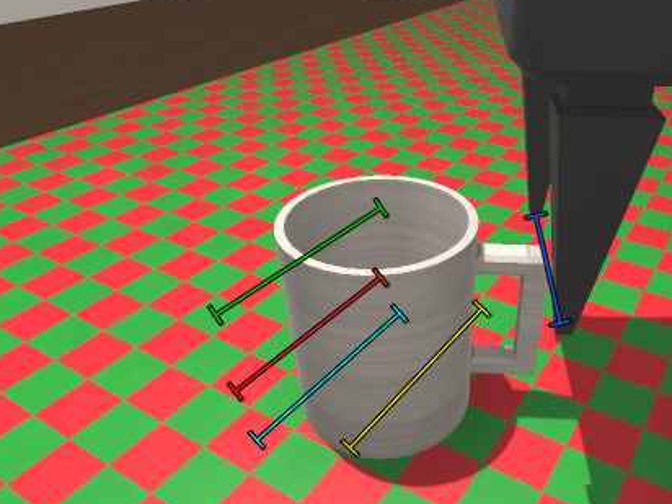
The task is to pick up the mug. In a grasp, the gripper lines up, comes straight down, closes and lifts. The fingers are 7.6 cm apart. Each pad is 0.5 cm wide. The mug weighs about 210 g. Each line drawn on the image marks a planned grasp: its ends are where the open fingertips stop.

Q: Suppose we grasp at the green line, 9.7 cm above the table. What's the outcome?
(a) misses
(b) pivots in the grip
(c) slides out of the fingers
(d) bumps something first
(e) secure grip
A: a
